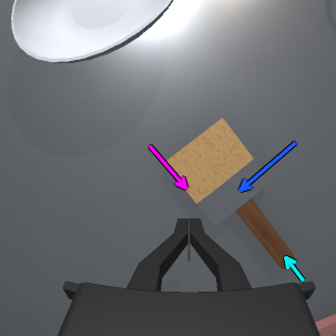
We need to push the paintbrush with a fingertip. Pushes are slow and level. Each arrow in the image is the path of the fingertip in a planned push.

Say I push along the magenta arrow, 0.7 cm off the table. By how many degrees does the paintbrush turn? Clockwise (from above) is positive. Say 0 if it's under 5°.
-13
